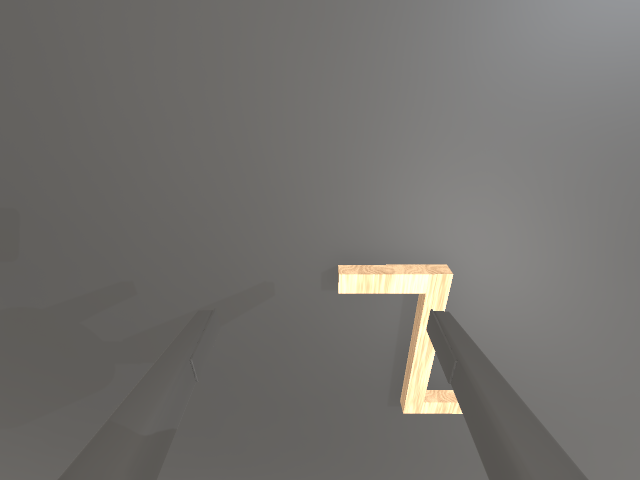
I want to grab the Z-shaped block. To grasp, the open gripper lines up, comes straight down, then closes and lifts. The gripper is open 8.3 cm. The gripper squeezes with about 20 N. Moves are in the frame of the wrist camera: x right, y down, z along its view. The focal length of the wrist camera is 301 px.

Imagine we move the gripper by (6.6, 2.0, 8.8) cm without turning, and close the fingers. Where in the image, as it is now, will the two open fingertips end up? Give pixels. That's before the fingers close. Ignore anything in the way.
(357, 314) and (478, 315)

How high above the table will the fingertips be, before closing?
0.9 cm

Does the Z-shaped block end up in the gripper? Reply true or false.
true

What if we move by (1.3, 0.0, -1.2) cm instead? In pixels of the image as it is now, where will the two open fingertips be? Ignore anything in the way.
(245, 327) and (477, 328)

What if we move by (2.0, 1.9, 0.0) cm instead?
(269, 365) and (479, 366)
